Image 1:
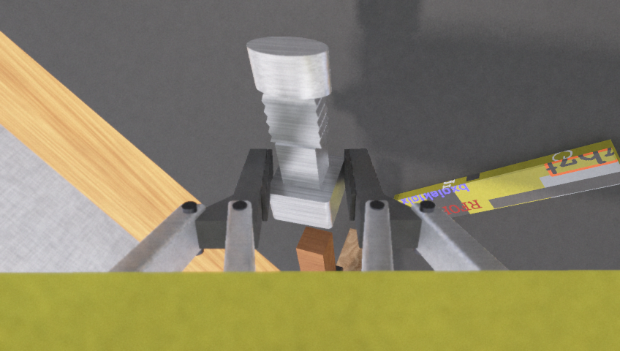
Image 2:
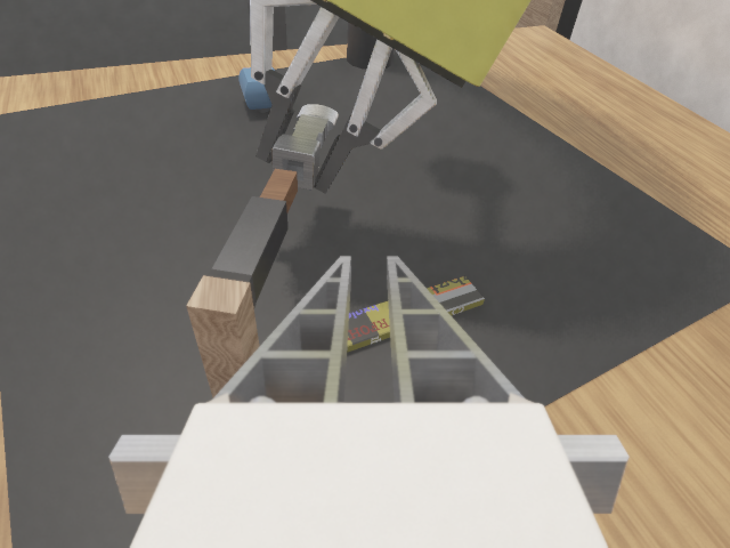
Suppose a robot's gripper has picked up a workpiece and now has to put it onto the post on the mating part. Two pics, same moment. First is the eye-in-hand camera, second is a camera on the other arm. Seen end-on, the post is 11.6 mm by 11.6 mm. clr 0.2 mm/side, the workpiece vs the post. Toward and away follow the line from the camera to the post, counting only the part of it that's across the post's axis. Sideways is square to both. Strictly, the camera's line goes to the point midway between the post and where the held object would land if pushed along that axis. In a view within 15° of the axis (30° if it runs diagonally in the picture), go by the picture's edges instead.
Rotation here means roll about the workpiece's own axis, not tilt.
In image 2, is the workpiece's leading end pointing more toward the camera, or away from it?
Toward
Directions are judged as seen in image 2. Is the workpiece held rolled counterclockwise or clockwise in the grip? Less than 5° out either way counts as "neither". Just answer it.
Counterclockwise
